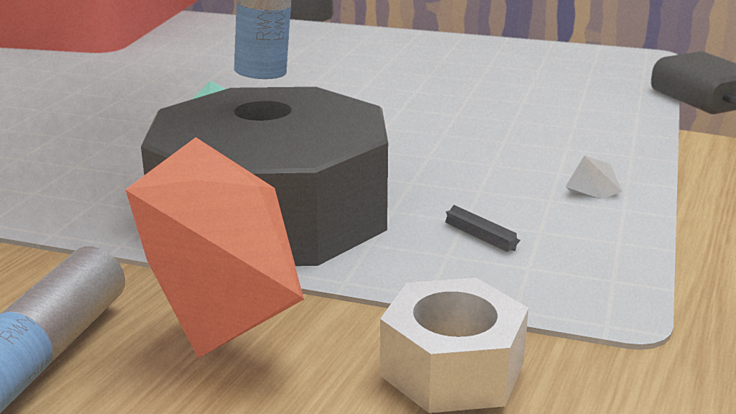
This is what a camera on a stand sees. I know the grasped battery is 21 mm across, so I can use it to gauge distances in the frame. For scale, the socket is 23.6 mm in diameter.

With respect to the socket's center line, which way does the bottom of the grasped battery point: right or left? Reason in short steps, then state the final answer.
Bottom at (260, 71)
20 mm back along its center line: (262, 22)
If it were straight, that would be at (257, 22)
The difference has a component of 5.1 px right
At about 2.57 px/mm, that's 5.1 / 2.57 = 2.0 mm
Its upper end leans asin(2.0 / 20) = 6° that way, so its bottom points left
Answer: left
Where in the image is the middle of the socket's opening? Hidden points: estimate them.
(262, 110)
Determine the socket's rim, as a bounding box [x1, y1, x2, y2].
[233, 100, 291, 120]
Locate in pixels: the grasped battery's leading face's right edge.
(286, 73)
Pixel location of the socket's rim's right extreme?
(291, 109)
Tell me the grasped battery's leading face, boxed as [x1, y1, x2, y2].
[233, 63, 286, 79]
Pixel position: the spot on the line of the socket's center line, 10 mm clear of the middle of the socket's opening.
(261, 86)
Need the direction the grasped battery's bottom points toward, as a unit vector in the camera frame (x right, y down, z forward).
[-0.10, 0.90, 0.43]
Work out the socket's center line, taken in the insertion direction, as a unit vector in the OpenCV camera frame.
[0.00, 0.90, 0.44]
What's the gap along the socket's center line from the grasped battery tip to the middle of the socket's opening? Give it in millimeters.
16.0 mm
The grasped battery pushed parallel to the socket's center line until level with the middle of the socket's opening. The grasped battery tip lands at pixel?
(262, 109)
